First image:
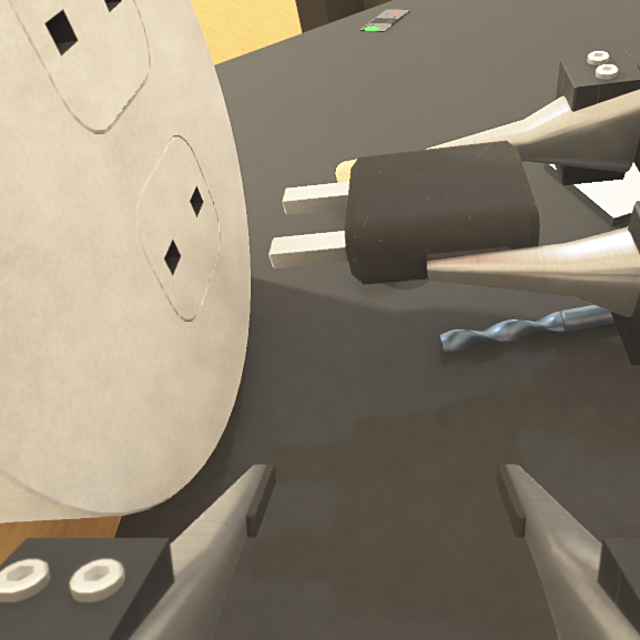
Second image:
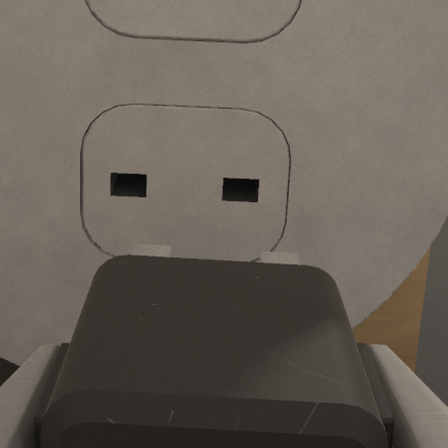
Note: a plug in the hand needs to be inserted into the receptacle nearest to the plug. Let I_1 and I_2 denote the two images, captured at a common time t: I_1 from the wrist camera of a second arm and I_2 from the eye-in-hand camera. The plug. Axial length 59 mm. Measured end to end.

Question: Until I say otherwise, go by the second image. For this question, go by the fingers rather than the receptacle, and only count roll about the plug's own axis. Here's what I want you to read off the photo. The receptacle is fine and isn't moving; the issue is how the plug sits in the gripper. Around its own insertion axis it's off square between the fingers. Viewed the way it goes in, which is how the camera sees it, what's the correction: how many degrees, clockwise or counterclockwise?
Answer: 4 degrees counterclockwise
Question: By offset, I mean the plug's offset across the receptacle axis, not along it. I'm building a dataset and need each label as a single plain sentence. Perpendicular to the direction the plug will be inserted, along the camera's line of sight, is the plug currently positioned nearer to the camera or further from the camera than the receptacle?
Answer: It is positioned further from the camera.
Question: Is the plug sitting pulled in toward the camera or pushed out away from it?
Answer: Pushed out away from the camera, 6.2 mm.
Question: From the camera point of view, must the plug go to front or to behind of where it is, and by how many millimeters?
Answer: To front, 6.2 mm
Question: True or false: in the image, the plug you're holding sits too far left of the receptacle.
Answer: False
